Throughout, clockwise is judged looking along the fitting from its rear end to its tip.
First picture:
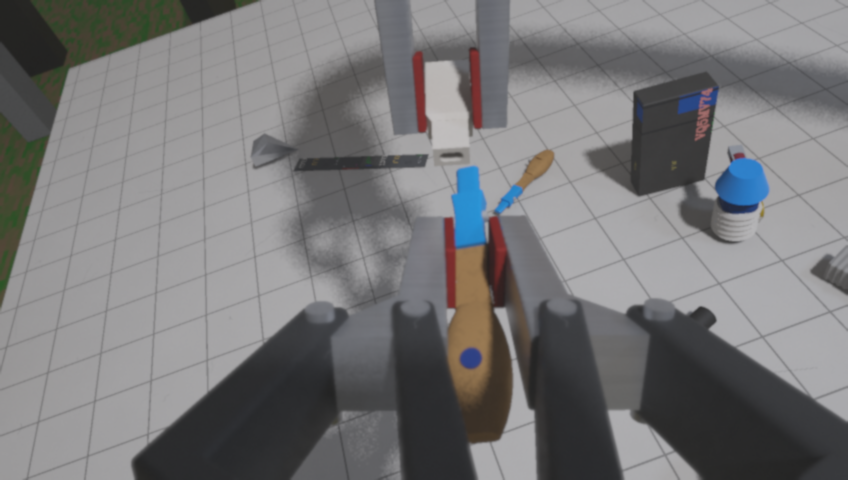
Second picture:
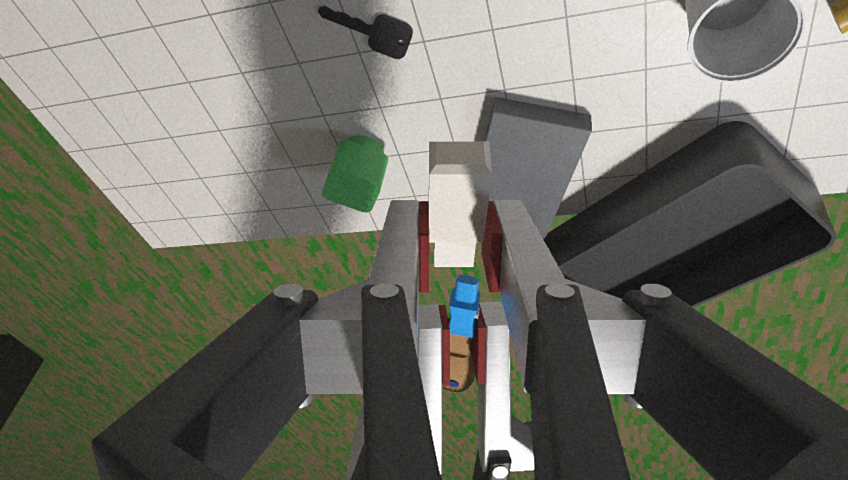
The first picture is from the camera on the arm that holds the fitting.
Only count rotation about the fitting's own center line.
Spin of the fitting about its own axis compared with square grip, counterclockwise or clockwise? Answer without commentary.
counterclockwise
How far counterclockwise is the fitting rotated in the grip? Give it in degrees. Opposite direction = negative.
15
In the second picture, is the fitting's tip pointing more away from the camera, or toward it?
toward
